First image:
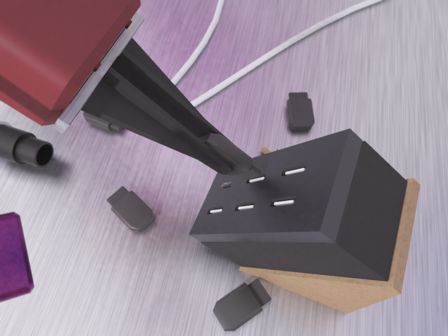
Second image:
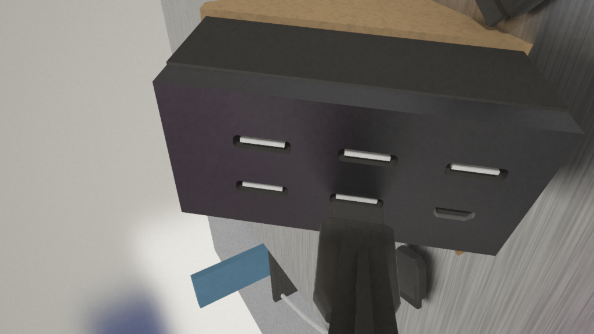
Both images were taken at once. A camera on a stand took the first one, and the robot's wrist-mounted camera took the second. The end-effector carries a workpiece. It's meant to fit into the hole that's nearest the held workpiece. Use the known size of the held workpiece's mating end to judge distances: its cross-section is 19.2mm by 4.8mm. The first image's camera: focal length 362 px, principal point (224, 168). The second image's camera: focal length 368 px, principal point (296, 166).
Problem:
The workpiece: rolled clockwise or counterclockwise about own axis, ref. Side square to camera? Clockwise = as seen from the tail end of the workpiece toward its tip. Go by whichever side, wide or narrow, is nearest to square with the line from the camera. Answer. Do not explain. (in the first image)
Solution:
Counterclockwise

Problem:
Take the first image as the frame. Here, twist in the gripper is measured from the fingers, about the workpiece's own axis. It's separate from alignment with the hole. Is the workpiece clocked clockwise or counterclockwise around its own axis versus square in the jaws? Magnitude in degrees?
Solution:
Clockwise, 7°

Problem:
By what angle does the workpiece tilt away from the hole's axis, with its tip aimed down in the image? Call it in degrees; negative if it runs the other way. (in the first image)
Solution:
0

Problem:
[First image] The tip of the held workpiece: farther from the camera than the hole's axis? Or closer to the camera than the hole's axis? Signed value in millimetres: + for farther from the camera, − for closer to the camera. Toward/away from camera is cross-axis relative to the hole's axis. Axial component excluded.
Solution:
0.0

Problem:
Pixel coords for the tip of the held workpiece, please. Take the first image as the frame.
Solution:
(251, 175)

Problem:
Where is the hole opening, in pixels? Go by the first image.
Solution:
(255, 178)

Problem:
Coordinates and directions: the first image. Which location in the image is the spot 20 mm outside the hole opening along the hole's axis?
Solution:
(233, 162)

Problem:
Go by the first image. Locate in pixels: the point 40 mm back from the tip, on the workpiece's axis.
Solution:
(206, 142)

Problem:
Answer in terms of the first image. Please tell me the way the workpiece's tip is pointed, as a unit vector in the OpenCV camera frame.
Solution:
[0.75, 0.53, 0.40]

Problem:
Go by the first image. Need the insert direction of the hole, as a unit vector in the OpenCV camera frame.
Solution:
[0.75, 0.54, 0.39]

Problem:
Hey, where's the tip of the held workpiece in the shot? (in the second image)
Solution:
(356, 208)

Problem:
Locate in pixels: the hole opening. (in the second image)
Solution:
(356, 201)

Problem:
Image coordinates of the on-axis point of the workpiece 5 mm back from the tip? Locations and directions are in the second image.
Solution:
(356, 218)

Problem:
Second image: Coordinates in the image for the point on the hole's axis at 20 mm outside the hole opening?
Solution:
(356, 245)

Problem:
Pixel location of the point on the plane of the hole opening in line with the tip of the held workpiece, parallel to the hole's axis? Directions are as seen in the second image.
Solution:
(356, 201)

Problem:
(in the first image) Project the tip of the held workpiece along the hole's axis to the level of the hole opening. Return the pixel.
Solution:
(255, 178)

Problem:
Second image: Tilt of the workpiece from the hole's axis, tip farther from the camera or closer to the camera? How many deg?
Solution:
Farther, 1°

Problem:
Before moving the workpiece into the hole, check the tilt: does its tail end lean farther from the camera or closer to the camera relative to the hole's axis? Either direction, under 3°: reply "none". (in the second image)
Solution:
none

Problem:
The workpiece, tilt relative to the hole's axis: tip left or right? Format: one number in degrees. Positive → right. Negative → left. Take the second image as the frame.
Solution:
0
